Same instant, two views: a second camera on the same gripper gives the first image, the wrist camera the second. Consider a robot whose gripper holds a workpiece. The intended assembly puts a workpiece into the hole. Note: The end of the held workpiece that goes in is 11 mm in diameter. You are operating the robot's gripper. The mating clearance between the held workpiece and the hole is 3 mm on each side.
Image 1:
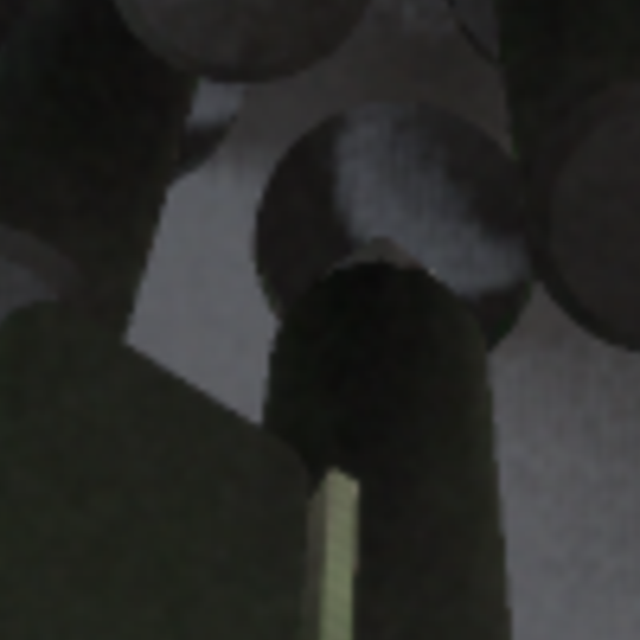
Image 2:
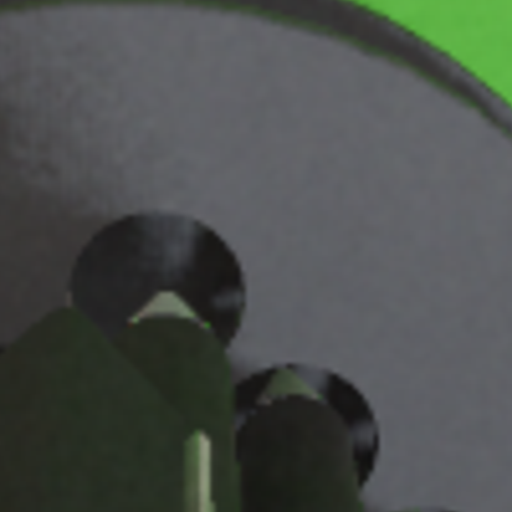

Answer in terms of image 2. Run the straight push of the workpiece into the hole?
Yes. It's lined up and straight, so push it straight in.

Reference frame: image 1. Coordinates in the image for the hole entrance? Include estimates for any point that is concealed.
(396, 243)

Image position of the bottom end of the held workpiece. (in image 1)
(381, 254)

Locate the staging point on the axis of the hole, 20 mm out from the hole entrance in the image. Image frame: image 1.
(395, 363)

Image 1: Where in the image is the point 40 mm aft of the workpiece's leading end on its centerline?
(374, 538)

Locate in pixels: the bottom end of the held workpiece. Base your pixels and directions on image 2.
(166, 302)

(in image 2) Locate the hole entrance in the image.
(156, 297)

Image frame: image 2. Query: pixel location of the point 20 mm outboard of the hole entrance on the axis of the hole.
(155, 372)

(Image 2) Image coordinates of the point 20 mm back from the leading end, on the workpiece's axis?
(165, 378)

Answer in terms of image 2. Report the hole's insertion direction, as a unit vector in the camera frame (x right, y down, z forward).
[0.00, -0.47, 0.88]

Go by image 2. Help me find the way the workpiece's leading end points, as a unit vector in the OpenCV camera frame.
[0.00, -0.47, 0.88]

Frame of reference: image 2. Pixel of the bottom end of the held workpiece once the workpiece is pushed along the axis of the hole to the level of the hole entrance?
(166, 297)

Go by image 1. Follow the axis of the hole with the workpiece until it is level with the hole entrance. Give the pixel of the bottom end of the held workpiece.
(382, 247)
